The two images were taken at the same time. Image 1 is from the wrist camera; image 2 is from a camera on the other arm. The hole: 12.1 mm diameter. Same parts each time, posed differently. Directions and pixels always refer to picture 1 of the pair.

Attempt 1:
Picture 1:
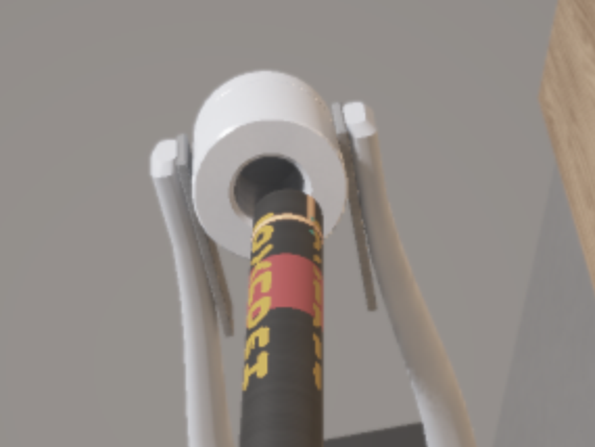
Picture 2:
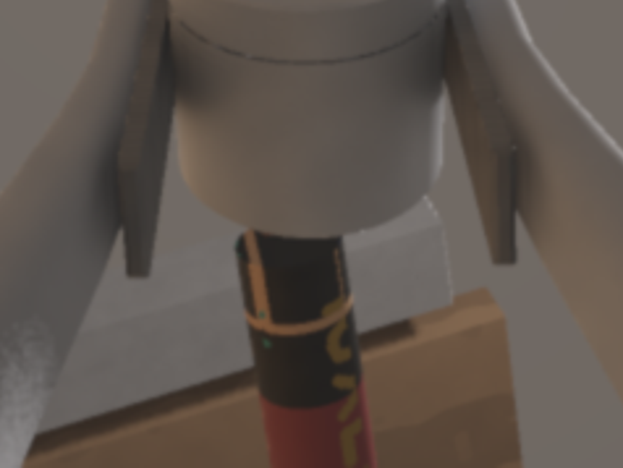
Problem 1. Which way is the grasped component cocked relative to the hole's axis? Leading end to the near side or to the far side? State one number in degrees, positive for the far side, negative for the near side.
-14
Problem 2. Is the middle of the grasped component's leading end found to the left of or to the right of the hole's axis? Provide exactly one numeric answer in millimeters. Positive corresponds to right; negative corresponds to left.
2.4
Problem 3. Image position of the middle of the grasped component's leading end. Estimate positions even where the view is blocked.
[288, 217]
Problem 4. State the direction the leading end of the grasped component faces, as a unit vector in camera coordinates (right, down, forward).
[0.06, -0.71, 0.71]

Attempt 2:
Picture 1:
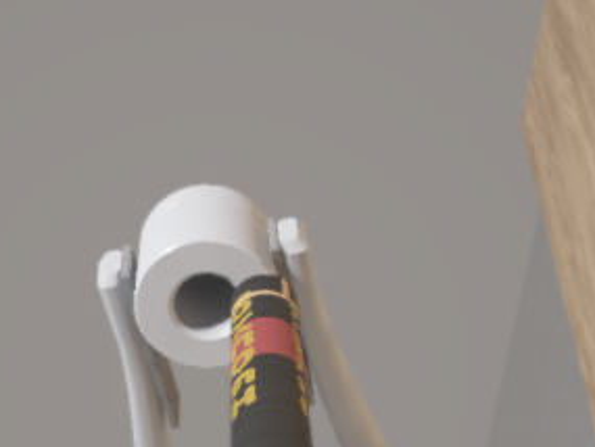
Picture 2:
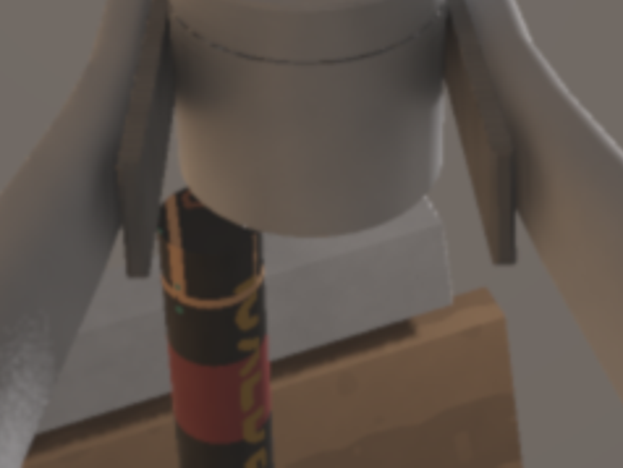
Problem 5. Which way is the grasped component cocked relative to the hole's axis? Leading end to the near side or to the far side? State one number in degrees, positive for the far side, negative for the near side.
1
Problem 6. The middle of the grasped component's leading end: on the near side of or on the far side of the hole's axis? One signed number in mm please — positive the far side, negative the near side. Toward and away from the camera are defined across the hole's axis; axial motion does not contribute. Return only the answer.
-5.8
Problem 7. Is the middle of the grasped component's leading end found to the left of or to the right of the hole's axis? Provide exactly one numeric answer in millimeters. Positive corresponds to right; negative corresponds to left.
9.8
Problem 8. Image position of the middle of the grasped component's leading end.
[263, 304]
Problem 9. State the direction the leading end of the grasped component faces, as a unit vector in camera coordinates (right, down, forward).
[0.01, -0.48, 0.87]
